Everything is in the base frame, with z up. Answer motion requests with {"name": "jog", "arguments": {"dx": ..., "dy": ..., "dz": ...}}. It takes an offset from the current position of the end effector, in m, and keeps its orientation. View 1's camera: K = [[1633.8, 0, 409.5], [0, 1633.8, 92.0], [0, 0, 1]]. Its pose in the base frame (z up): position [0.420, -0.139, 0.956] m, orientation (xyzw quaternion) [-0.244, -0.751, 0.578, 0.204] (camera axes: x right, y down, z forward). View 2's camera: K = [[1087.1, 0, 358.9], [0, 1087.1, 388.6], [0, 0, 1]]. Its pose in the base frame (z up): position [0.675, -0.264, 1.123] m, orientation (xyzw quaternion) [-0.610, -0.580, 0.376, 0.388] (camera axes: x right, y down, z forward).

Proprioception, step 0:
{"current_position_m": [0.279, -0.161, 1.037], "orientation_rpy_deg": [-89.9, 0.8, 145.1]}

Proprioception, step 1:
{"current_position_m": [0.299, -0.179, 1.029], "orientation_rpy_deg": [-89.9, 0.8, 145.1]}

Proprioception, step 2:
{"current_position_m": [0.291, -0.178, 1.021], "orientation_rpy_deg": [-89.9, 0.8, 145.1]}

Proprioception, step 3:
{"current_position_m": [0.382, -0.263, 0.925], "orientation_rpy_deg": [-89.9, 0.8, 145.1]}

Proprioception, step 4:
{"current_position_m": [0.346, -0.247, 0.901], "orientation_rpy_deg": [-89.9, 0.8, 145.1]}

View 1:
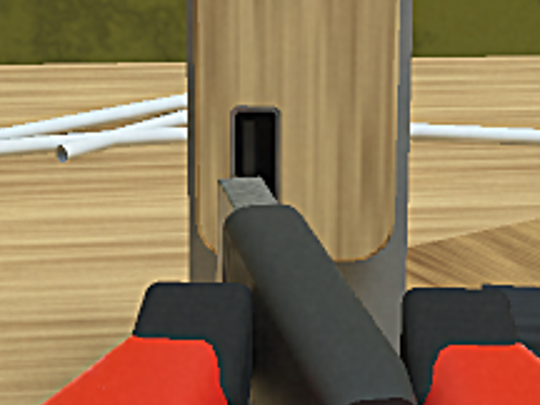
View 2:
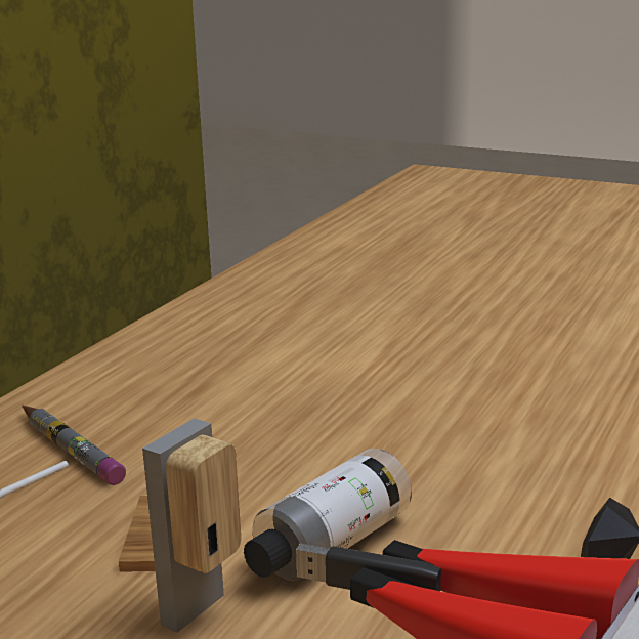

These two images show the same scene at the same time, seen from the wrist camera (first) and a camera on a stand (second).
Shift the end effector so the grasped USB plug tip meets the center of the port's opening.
{"name": "jog", "arguments": {"dx": -0.023, "dy": -0.033, "dz": -0.004}}

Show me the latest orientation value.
[-89.9, 0.8, 145.1]
